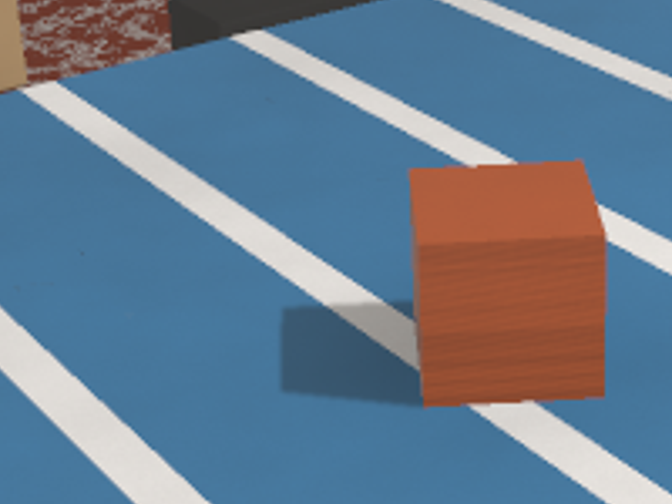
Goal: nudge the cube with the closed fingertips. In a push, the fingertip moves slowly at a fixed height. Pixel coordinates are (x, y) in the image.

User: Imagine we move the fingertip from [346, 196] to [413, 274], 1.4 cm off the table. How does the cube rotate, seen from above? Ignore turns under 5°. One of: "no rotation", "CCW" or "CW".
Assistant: CCW
